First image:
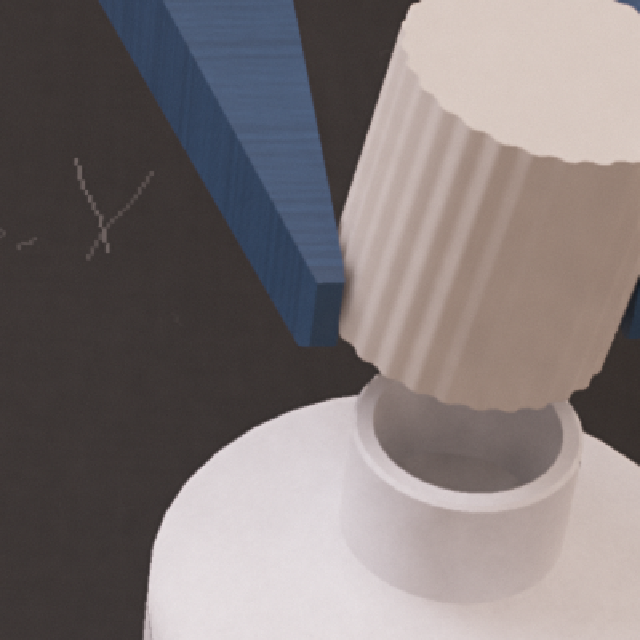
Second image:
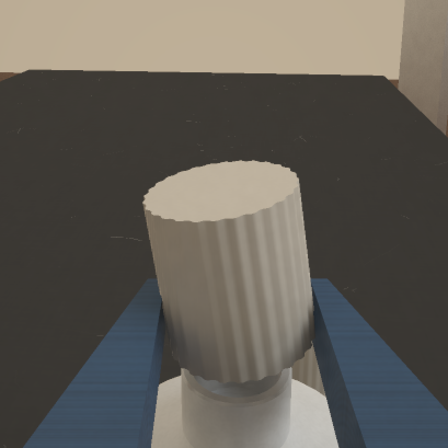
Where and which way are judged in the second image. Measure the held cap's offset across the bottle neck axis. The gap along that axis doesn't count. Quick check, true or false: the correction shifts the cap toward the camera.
False
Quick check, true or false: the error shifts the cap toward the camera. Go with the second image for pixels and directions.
True
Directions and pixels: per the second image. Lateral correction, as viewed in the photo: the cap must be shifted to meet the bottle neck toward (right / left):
Left
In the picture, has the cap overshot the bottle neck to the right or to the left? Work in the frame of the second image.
It has overshot to the right.
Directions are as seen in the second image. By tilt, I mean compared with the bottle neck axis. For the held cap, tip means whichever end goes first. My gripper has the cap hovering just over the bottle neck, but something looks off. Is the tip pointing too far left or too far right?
Too far right.
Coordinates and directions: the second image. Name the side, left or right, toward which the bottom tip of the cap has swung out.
right
